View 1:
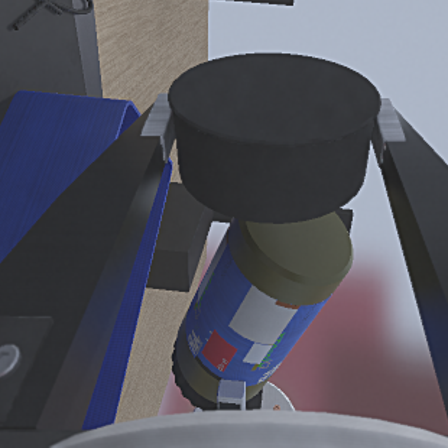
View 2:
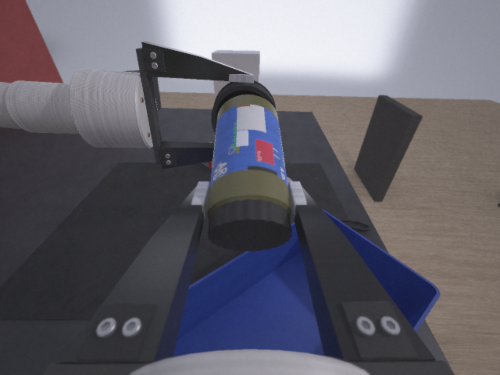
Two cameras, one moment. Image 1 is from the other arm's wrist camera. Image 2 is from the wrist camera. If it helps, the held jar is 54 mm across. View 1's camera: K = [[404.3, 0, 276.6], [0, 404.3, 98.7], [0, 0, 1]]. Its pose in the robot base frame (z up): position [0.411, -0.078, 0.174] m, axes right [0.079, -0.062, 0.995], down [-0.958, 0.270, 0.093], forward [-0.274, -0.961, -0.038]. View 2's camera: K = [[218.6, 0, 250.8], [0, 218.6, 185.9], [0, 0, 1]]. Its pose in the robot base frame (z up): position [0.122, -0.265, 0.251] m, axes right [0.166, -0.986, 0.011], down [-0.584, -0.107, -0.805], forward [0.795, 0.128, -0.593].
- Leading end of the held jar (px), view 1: (299,225)
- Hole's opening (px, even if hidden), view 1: (272,158)
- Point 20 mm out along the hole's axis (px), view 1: (271,199)
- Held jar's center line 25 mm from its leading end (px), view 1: (276,262)
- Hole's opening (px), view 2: (244,121)
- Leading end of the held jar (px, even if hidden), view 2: (247,120)
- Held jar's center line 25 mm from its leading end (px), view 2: (248,140)
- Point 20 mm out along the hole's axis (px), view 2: (243,127)
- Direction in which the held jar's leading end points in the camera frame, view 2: [-0.02, -0.82, 0.57]
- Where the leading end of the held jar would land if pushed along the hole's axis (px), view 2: (247,109)
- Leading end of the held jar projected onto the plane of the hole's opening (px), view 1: (304,155)
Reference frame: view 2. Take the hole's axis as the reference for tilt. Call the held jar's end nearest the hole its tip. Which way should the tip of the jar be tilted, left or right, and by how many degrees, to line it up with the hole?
Right, 2 degrees
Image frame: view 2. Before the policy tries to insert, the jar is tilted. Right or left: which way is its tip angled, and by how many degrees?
Left, 2 degrees
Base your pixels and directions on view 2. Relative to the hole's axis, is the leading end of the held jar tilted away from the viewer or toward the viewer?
Toward
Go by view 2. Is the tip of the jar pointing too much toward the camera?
Yes
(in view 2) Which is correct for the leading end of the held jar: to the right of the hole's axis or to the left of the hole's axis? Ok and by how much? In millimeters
3.2 mm right
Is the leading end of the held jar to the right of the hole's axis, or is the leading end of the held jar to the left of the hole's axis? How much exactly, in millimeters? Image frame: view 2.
3.2 mm right
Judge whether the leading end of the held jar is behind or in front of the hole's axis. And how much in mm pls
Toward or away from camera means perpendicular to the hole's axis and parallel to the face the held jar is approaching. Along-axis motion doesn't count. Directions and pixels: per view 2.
12.2 mm in front
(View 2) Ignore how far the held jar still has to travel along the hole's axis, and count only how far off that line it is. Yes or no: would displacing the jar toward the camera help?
No
